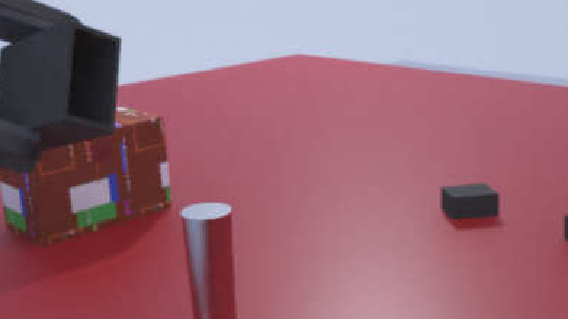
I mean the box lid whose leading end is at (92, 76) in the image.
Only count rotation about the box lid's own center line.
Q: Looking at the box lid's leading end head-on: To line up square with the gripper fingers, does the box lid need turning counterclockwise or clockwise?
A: clockwise

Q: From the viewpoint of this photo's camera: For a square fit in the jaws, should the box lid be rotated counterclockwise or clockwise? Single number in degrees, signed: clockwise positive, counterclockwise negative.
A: 16

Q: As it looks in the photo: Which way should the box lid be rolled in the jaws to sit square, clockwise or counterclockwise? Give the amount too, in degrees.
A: clockwise, 16°
